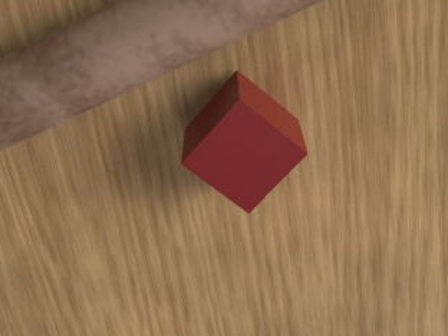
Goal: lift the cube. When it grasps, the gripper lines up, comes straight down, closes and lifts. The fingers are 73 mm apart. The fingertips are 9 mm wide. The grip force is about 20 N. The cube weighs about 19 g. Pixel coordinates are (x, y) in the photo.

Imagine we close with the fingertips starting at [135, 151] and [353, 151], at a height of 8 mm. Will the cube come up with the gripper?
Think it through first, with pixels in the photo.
Way in: clear.
The fingers overlap it by 20 mm from their tips.
Width at the pads: 37 mm
Once gripped, the pads press on it about 10° from head-on.
Weight: about 19 g
Center of mass: [242, 140], 7 mm horizontally from the middle of where it's gripped
The pads can hold that.
Answer: Yes.
